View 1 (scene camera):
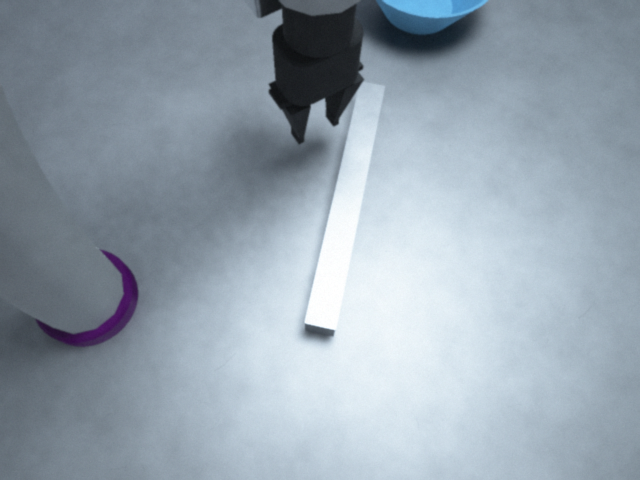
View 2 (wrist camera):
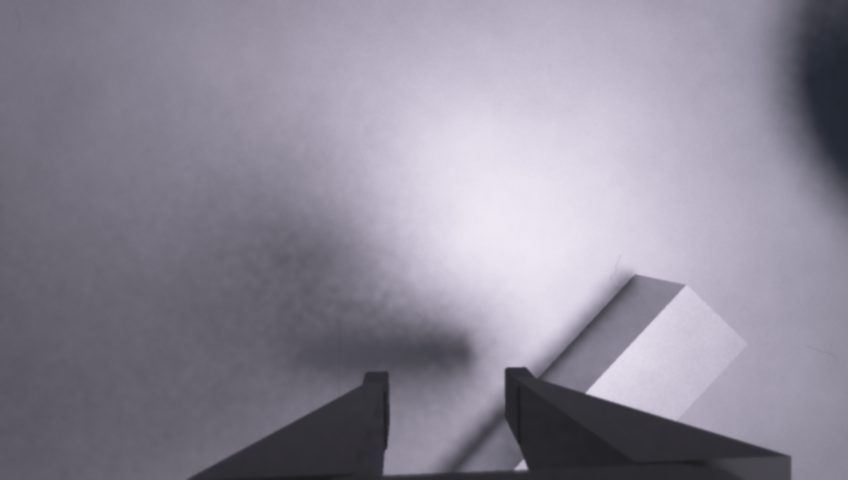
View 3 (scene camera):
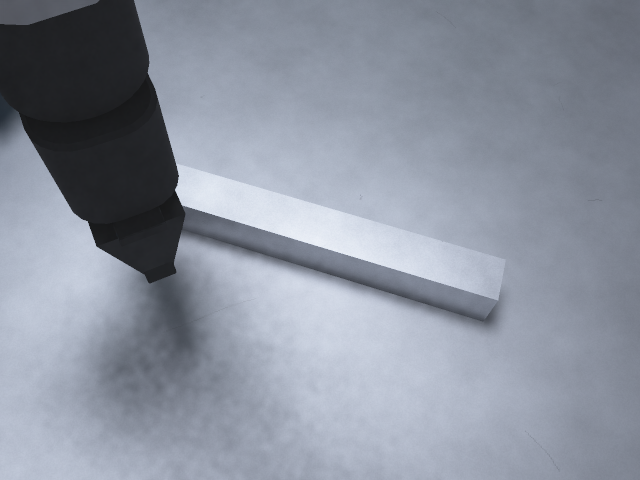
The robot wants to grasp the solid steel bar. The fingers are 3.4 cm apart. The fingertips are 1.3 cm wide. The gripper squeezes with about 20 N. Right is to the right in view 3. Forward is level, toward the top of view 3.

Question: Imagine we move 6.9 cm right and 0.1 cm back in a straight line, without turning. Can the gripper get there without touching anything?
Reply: Yes.
